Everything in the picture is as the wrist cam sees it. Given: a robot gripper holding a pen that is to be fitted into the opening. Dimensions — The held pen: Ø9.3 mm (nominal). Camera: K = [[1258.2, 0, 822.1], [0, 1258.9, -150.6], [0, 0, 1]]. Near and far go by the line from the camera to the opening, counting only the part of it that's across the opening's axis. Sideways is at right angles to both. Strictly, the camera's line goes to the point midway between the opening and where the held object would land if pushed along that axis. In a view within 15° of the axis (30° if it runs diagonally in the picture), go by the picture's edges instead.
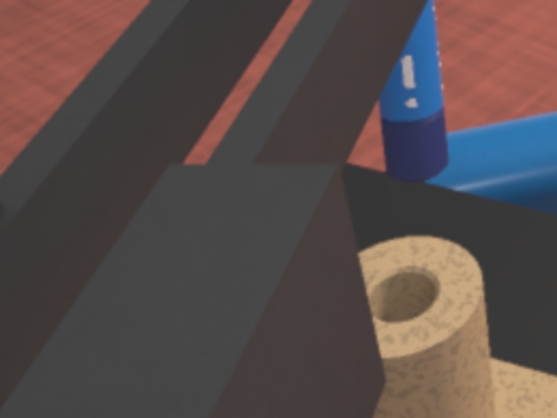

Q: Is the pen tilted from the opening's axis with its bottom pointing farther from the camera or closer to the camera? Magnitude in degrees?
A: closer, 13.1°

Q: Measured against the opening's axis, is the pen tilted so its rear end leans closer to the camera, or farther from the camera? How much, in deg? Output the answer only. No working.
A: farther, 13.1°

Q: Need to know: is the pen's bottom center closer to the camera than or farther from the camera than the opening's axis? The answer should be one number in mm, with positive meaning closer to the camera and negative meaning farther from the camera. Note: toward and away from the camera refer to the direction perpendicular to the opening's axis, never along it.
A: -6.4

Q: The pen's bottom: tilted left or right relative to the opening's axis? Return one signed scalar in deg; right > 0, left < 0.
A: -1.2

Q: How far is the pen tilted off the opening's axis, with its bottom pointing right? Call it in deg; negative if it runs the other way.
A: -1.2
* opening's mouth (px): (401, 293)
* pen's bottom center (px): (418, 170)
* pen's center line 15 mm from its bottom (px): (408, 81)
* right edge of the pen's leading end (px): (442, 166)
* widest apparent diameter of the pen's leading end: 50 px
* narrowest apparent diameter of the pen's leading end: 22 px
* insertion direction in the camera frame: [-0.05, 0.89, 0.46]
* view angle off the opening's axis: 44.6°
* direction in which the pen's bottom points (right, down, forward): [0.01, 0.97, 0.26]
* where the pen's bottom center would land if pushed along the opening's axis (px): (428, 257)
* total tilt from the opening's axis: 13.1°
